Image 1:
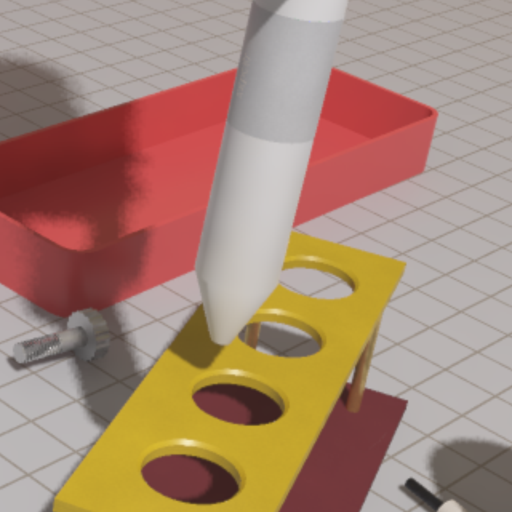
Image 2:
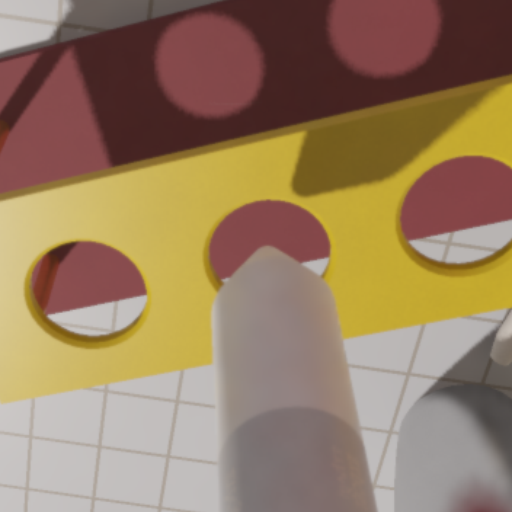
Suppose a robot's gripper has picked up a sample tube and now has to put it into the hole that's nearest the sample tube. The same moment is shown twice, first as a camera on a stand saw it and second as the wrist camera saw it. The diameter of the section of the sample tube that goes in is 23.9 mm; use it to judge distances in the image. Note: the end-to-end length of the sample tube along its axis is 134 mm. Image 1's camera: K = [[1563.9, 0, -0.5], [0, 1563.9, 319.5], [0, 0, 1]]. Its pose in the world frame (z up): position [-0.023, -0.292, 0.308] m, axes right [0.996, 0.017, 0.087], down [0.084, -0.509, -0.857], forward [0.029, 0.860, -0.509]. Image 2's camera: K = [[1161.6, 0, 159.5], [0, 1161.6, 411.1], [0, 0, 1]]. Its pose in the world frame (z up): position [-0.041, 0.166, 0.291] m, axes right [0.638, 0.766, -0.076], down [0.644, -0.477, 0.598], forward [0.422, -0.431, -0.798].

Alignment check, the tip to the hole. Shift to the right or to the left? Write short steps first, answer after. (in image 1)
Tip at (221, 339), hole at (238, 396)
Gap along the axis ≈ 15.9 mm
Pushed straight in, it lands at (212, 385)
Its miss has a component of 27.9 px to the left
Scale that way ≈ 3.46 px/mm
Offset = 27.9 / 3.46 = 8.1 mm
Answer: right
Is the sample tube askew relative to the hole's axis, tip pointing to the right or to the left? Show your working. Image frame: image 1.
Tip at (221, 339)
50 mm back along its center line: (257, 181)
If it were straight, that would be at (250, 183)
The difference has a component of 7.1 px to the right
At about 3.7 px/mm, that's 7.1 / 3.7 = 1.9 mm
Its back end leans asin(1.9 / 50) = 2° that way, so its tip points to the left
Answer: left
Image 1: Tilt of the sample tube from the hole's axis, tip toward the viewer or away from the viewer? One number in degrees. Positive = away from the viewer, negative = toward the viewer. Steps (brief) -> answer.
Tip at (221, 339)
50 mm back along its center line: (257, 181)
If it were straight, that would be at (250, 183)
The difference has a component of 3.9 px away from the viewer
At about 1.52 px/mm, that's 3.9 / 1.52 = 2.6 mm
Its back end leans asin(2.6 / 50) = 3° that way, so its tip points toward the viewer
Answer: -3
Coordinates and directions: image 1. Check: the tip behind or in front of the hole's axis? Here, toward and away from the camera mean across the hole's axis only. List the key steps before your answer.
Image 1: tip at (221, 339), hole at (238, 396)
Image 2: tip at (267, 258), hole at (269, 257)
Let g be the gap along the axis, d the offset away from image 1's camera, and s the offset to the right in image 1
s ≈ -8.1 mm
In image 1 it looks 15.1 mm out along the axis: 0.85 g + 0.53 d + 0.01 s = 15.1
In image 2 it looks -0.5 mm across the axis (right is positive): 0.91 d + 0.42 s = -0.5
Solving: g = 15.9 mm, d = 3.2 mm
Answer: behind
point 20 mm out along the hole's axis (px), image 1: (250, 338)
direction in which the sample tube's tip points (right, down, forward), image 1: [-0.14, 0.87, 0.47]
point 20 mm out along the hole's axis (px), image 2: (269, 305)
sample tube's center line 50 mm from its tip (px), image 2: (284, 404)
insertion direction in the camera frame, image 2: [0.08, -0.60, 0.80]
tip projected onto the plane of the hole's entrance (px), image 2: (267, 222)
